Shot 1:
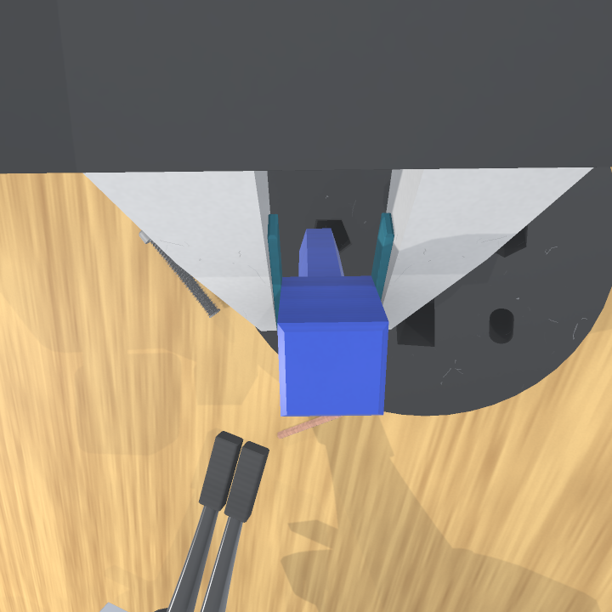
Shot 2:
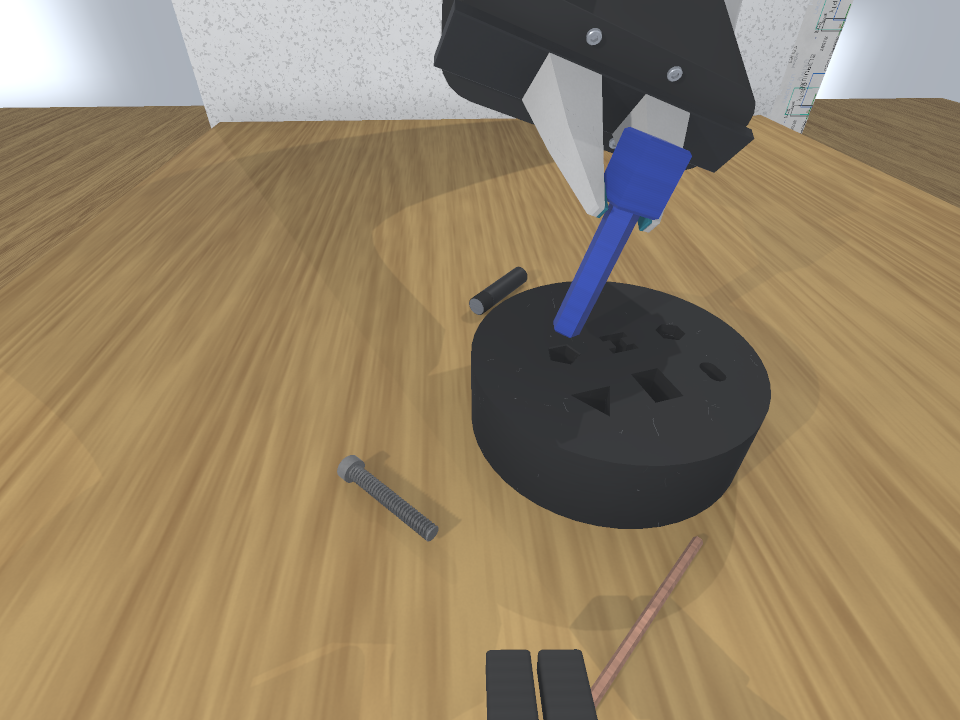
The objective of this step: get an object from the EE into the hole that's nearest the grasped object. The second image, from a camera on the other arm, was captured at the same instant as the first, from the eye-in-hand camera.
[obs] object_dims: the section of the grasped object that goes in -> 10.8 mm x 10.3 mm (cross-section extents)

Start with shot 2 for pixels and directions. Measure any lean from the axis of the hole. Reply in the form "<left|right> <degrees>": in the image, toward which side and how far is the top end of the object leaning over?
right 17
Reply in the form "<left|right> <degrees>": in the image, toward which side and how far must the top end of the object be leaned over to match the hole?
left 17
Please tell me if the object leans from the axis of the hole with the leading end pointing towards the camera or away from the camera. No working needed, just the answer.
Towards
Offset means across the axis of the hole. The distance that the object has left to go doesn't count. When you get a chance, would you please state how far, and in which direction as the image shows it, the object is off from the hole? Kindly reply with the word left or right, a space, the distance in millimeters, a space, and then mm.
left 1 mm
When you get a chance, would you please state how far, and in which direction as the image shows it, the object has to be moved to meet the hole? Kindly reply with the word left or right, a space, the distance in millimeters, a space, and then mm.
right 1 mm
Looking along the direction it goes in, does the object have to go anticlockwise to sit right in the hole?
Yes
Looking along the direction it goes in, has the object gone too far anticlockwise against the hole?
No
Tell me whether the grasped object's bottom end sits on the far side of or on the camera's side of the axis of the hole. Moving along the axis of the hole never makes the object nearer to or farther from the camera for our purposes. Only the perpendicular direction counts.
Far side
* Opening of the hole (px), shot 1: [330, 237]
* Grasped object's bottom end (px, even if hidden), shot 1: [318, 244]
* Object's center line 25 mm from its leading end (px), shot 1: [321, 273]
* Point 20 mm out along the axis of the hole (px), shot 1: [308, 259]
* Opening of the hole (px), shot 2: [563, 353]
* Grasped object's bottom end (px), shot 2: [564, 330]
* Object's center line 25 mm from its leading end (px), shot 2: [594, 271]
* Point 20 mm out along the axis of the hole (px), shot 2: [569, 310]
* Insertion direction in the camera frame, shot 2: [-0.01, 0.78, 0.63]
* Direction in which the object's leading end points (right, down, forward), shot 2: [-0.33, 0.80, 0.50]
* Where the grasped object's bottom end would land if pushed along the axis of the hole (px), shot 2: [561, 352]
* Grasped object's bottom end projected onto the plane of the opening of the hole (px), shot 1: [329, 233]
